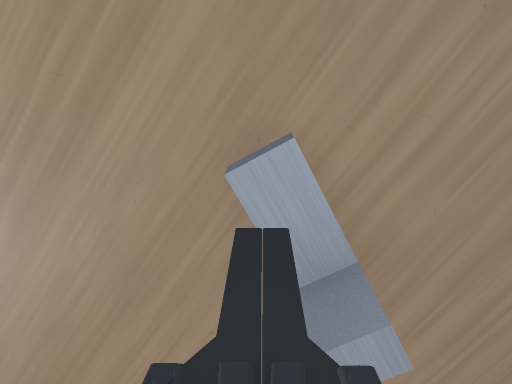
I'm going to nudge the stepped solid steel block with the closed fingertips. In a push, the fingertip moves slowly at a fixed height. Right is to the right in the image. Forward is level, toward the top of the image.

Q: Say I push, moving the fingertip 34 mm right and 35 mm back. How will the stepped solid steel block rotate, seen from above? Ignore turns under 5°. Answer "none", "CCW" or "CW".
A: none

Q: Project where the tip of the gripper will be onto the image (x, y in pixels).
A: (353, 330)
